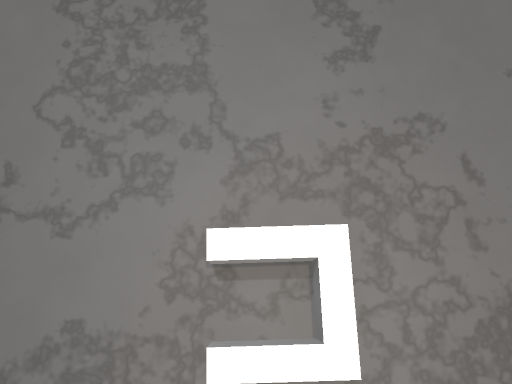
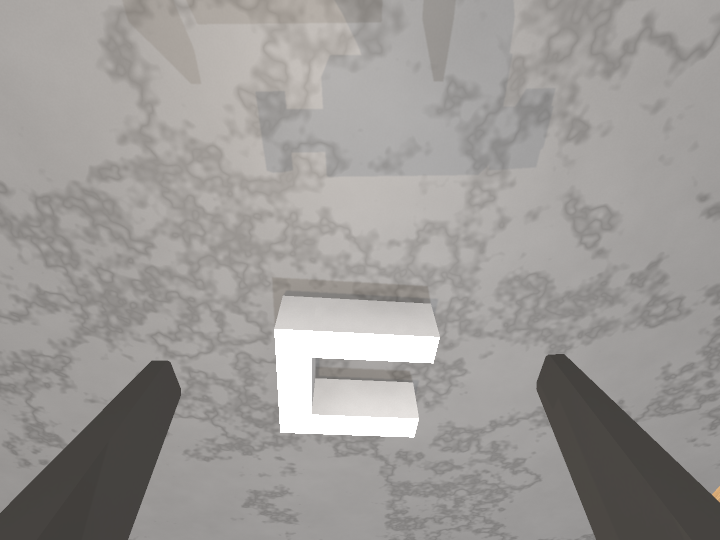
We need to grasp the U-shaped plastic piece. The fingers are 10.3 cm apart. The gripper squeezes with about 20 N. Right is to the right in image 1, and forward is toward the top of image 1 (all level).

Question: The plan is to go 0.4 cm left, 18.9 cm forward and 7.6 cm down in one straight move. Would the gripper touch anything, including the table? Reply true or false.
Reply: false
